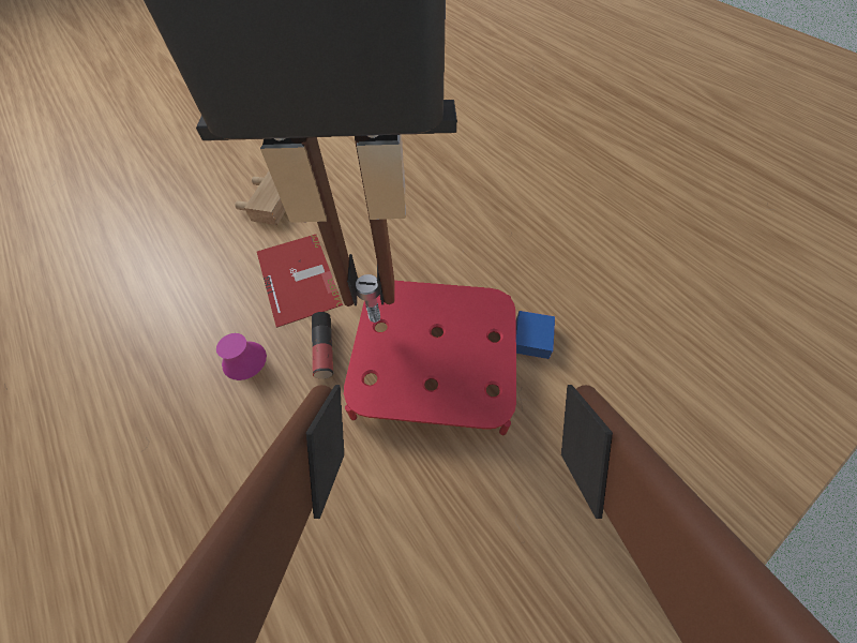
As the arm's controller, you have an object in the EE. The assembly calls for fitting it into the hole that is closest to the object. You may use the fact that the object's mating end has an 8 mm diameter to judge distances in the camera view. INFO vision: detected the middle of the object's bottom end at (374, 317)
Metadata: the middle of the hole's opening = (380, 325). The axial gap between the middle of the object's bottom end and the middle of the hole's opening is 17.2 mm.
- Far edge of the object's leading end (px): (373, 313)
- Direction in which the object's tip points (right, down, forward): [0.00, 0.53, 0.85]
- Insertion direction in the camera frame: [0.00, 0.53, 0.85]
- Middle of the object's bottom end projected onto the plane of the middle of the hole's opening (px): (377, 330)
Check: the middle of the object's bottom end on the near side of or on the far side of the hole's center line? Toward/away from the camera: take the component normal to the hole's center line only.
Near side
